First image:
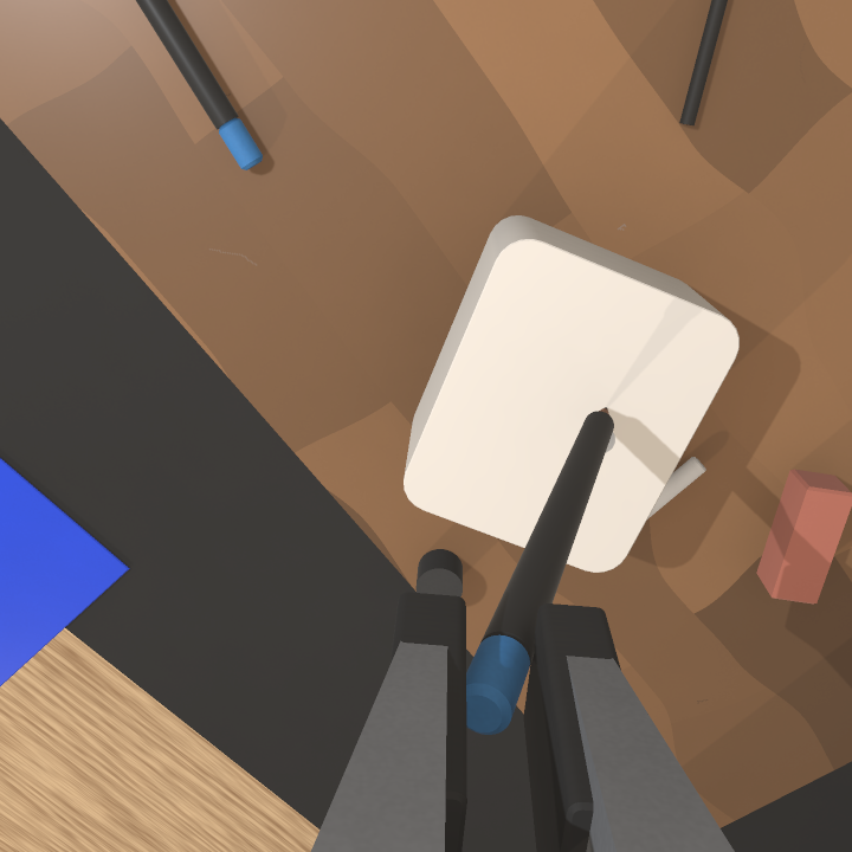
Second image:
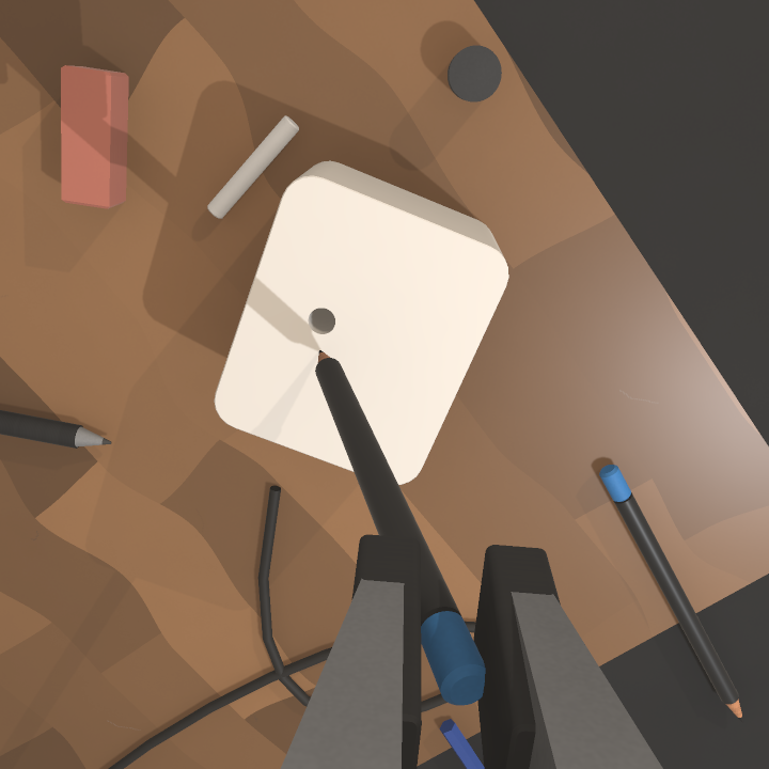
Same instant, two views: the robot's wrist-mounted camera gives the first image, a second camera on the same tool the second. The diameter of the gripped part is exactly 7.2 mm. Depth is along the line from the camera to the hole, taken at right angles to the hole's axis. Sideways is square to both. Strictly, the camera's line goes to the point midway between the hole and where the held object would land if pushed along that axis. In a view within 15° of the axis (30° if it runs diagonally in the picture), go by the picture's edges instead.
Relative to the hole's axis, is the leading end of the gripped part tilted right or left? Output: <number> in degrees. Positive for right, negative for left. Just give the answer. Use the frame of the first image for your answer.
12.7
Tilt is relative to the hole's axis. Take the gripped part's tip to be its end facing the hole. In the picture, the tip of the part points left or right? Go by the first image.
right
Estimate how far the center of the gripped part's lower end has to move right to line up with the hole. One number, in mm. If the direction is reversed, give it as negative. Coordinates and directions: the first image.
-4.4
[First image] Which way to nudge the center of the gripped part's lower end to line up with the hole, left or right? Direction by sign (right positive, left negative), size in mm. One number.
-4.4
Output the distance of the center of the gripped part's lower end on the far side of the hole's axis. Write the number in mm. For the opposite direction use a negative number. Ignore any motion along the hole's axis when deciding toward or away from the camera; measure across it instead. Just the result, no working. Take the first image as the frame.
-7.7
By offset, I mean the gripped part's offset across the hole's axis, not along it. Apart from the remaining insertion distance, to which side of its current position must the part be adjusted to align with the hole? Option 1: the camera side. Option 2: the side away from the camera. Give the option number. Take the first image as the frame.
2
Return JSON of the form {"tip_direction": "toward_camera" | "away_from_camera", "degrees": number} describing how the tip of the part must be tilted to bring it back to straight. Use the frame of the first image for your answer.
{"tip_direction": "toward_camera", "degrees": 9.1}
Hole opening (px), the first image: (600, 440)
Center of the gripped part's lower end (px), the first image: (605, 408)
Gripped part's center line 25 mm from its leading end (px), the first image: (593, 438)
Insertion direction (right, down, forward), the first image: [0.04, -0.36, 0.93]
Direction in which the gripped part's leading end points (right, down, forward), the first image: [0.30, -0.30, 0.91]
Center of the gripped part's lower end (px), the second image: (320, 351)
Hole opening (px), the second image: (321, 321)
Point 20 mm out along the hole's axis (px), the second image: (312, 342)
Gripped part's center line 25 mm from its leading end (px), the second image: (335, 385)
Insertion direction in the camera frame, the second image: [0.04, -0.36, 0.93]
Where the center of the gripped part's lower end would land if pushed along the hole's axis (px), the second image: (320, 351)
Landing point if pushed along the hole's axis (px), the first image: (605, 408)
